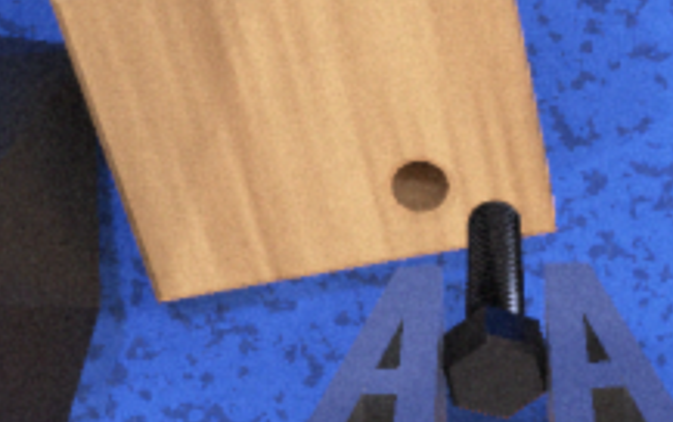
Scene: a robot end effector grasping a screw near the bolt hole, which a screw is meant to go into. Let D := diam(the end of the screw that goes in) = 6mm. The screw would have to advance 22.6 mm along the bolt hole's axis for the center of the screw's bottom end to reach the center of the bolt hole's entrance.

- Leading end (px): (494, 221)
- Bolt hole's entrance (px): (419, 190)
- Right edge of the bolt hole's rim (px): (449, 191)
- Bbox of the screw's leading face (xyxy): [467, 199, 521, 242]
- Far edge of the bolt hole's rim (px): (419, 216)
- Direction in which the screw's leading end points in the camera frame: [-0.05, -0.56, 0.82]
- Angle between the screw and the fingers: 0°
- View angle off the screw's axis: 35°
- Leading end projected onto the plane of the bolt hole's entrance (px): (491, 134)
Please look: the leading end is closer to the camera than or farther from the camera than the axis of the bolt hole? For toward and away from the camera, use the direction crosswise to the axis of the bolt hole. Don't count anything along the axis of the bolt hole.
Closer
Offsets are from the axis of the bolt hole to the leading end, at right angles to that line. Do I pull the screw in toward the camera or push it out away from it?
Push it out away from the camera, 7.9 mm.
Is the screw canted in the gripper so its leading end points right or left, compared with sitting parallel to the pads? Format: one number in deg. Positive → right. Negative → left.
0
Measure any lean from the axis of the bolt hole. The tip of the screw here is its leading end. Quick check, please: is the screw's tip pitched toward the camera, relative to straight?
Yes
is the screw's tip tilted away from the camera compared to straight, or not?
no
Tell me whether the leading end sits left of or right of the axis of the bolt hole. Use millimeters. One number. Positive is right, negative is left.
+8.7
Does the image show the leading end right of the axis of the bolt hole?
Yes
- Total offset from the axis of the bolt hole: 11.7 mm
